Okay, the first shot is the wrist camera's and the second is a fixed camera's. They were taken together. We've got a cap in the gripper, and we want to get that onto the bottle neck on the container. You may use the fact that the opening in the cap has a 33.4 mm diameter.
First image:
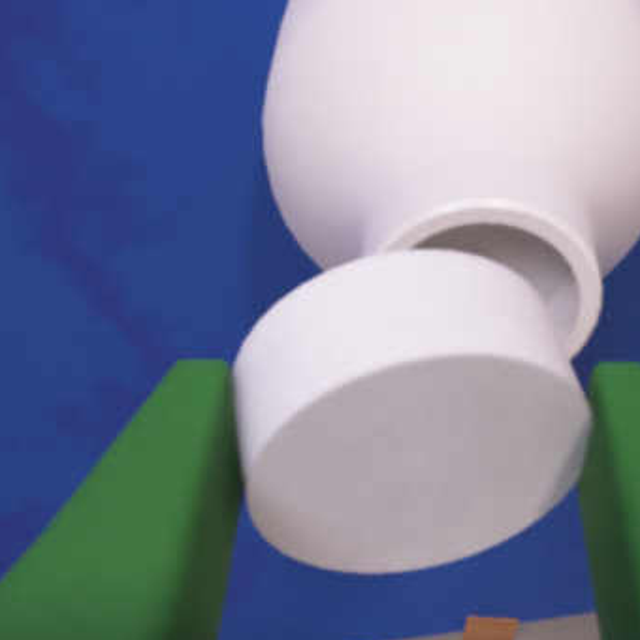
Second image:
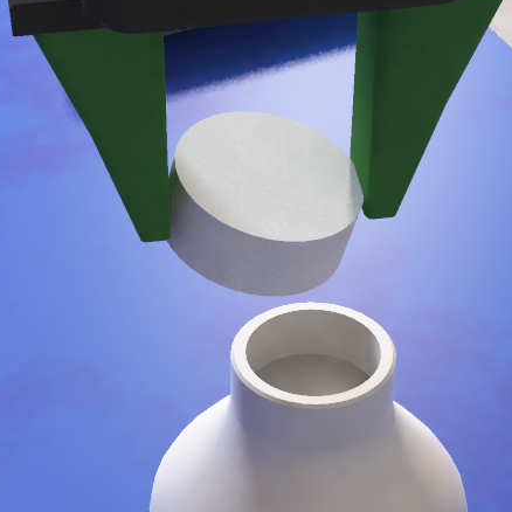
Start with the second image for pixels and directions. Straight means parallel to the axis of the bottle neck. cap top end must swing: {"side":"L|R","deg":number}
{"side":"L","deg":14}
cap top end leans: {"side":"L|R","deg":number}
{"side":"R","deg":14}
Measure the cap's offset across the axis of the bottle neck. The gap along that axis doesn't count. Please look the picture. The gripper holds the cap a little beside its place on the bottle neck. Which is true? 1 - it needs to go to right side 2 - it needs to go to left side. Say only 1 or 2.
1
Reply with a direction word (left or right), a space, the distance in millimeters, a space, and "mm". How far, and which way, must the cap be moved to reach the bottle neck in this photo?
right 12.6 mm
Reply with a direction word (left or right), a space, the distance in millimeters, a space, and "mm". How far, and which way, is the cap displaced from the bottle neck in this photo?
left 12.6 mm
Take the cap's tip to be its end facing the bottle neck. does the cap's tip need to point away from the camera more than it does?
no
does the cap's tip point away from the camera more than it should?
yes
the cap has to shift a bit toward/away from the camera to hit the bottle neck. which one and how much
toward, 6.9 mm
